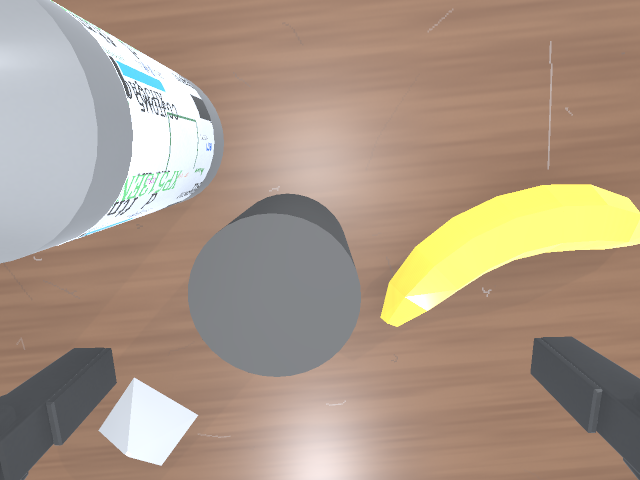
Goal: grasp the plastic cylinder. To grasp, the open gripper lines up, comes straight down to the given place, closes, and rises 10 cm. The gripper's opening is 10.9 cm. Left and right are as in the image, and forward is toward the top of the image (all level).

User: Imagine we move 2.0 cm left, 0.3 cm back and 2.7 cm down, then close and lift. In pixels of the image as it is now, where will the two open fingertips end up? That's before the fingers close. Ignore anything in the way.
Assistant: (98, 327) and (425, 320)

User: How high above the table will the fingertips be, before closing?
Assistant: 4.0 cm

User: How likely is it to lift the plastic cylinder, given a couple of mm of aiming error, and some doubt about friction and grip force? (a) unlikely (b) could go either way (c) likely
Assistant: b

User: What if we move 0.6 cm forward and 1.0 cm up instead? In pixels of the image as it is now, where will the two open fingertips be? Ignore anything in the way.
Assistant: (89, 364) and (558, 353)

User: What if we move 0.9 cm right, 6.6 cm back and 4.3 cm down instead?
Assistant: (210, 455) and (476, 448)

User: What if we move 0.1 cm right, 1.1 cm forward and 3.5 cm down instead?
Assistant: (164, 281) and (482, 273)

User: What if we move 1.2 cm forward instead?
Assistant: (108, 323) and (537, 313)

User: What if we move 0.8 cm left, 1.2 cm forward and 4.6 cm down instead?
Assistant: (152, 270) and (446, 263)
